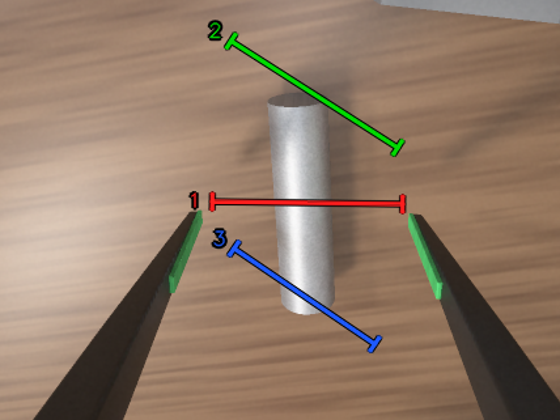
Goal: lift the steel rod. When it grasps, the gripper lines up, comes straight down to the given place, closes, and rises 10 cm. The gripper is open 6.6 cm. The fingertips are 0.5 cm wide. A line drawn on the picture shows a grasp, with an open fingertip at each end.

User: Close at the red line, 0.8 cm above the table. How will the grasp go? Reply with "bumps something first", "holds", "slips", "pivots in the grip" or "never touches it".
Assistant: holds
